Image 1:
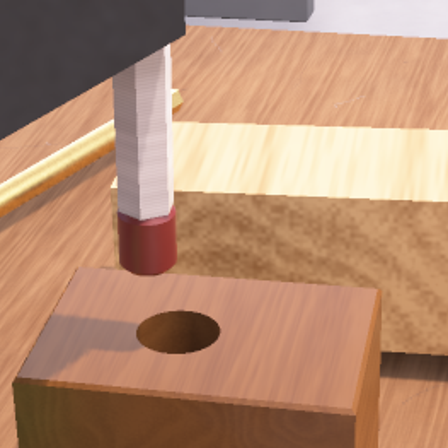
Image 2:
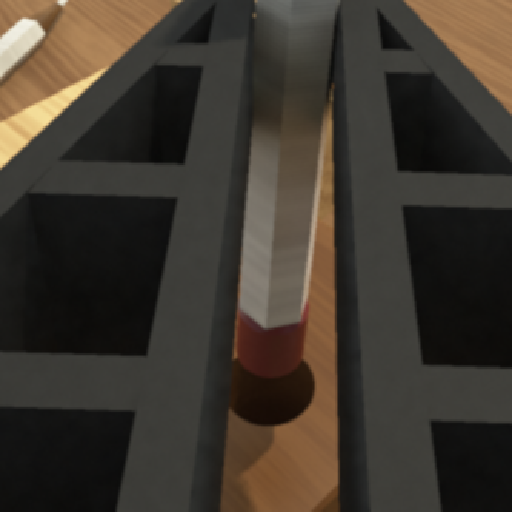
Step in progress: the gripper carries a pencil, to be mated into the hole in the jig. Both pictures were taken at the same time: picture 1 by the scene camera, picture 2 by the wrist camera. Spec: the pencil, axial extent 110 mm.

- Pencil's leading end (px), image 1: x=148, y=264
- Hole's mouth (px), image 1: x=178, y=331
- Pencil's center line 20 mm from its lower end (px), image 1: x=144, y=156
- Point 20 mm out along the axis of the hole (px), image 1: x=173, y=227
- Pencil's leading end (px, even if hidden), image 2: x=269, y=352
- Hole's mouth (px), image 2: x=268, y=384
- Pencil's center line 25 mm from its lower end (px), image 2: x=280, y=227
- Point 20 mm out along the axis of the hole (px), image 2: x=270, y=298
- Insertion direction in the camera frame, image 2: [-0.03, 0.82, 0.57]
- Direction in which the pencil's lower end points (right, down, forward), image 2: [-0.07, 0.81, 0.58]
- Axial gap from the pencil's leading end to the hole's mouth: 1.47 cm
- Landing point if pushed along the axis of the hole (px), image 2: x=268, y=414
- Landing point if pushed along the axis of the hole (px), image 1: x=152, y=341

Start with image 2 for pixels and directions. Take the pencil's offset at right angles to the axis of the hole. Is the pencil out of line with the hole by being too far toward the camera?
Yes

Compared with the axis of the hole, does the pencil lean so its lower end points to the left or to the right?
Left

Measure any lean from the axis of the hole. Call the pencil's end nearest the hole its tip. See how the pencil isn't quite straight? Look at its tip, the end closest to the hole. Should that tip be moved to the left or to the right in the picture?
Right
